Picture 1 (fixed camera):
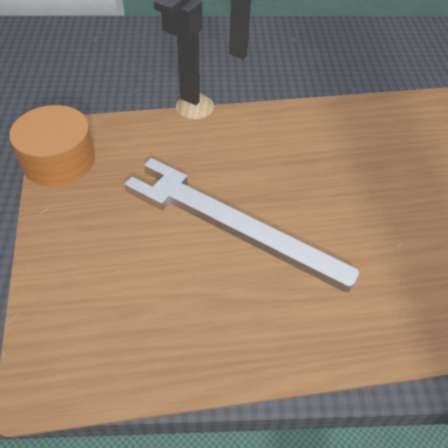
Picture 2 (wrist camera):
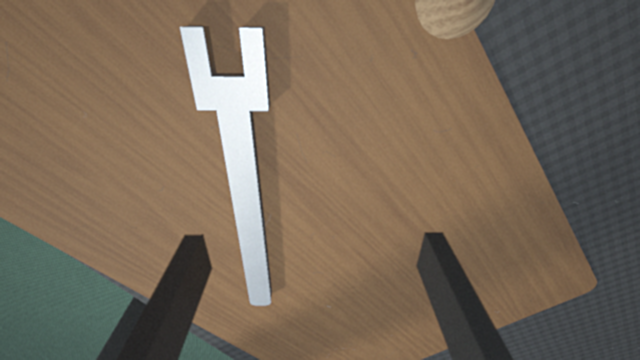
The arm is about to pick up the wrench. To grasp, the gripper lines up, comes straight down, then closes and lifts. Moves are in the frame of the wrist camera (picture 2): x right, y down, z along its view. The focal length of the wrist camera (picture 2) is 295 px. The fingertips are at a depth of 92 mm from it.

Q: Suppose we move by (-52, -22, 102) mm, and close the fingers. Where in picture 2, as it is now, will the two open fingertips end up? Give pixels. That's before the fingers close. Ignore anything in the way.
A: (188, 178) and (287, 178)

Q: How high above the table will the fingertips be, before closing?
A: 5 mm

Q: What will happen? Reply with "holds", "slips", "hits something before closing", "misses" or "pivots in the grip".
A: holds

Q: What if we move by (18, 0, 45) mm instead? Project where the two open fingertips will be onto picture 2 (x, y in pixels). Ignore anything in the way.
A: (285, 225) and (425, 224)

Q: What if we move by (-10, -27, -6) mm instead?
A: (165, 161) and (390, 160)
